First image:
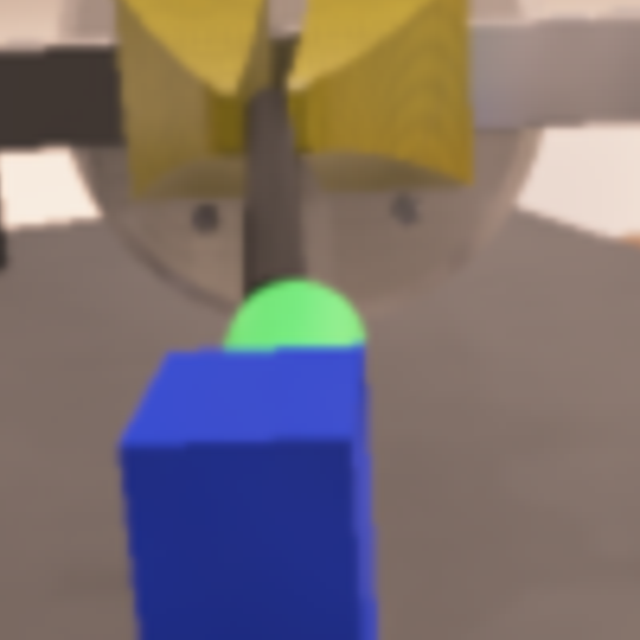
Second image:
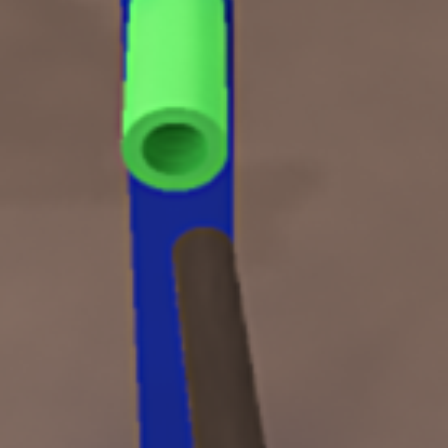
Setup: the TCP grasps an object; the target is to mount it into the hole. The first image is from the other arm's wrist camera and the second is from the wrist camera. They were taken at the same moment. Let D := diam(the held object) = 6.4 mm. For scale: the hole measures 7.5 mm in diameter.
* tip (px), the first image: (276, 310)
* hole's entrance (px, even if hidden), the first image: (297, 351)
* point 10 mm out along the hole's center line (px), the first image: (304, 324)
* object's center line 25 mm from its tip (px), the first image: (274, 244)
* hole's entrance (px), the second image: (174, 149)
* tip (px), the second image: (202, 251)
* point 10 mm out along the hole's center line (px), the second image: (174, 209)
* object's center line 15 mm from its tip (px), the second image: (216, 350)
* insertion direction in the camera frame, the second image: [-0.02, -0.50, 0.86]
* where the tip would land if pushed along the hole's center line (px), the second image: (202, 149)
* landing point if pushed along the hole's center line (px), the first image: (262, 353)

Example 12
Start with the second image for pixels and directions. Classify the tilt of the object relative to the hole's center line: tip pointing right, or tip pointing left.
left

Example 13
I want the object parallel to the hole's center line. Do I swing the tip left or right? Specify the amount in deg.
5 deg right

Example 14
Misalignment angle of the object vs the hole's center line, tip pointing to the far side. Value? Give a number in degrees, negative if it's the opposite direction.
4

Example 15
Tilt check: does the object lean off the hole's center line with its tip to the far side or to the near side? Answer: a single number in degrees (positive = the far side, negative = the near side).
4
